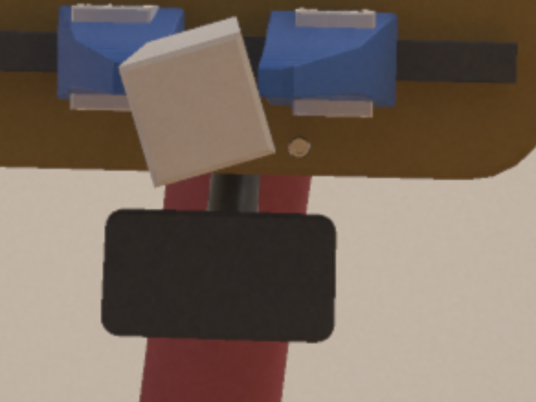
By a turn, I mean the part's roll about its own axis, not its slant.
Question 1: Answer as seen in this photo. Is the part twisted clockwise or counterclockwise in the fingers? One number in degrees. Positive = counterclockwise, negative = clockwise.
17.5
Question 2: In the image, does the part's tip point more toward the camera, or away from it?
toward
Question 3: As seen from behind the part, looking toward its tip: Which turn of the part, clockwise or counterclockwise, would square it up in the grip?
counterclockwise
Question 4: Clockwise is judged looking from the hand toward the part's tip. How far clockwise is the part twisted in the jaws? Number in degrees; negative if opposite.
17.5
